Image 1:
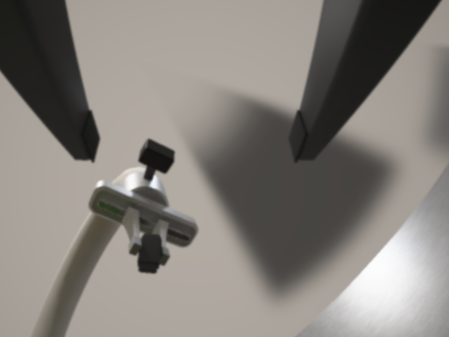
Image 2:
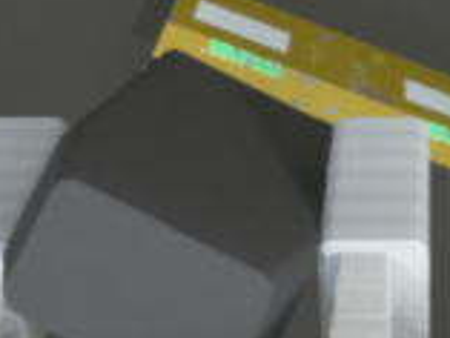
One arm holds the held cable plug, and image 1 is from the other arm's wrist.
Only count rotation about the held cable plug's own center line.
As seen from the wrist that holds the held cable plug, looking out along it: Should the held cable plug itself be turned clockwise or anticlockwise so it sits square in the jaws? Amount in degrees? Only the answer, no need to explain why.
anticlockwise, 26°
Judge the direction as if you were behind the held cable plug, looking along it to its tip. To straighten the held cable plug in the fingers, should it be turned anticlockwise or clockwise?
anticlockwise
